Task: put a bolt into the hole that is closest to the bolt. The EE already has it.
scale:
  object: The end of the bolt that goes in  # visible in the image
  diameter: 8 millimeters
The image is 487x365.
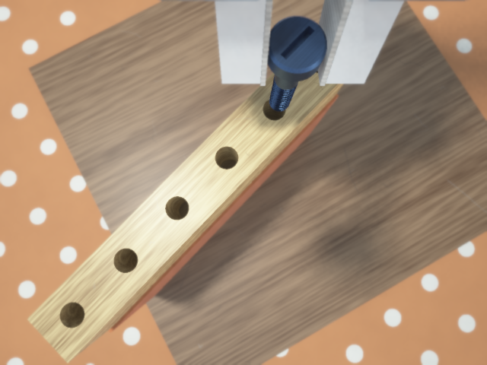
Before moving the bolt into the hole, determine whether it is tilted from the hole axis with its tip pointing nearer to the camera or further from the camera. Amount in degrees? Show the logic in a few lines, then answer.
Tip at [279, 101]
30 mm back along its center line: [290, 67]
If it were straight, that would be at [290, 63]
The difference has a component of 3.4 px nearer to the camera
At about 3.25 px/mm, that's 3.4 / 3.25 = 1.0 mm
Its top leans asin(1.0 / 30) = 2° that way, so its tip points further from the camera
=> further, 2 degrees
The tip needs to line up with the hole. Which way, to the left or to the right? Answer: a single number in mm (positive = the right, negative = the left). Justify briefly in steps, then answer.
Tip at [279, 101], hole at [274, 109]
Gap along the axis ≈ 2.5 mm
Pushed straight in, it lands at [278, 104]
Its miss has a component of 2.7 px to the right
Scale that way ≈ 2.56 px/mm
Offset = 2.7 / 2.56 = 1.1 mm
=> -1.1
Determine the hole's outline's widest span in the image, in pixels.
23 px
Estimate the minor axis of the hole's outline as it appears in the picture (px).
22 px
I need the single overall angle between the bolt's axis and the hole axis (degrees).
2 degrees
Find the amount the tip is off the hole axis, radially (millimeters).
2.7 mm
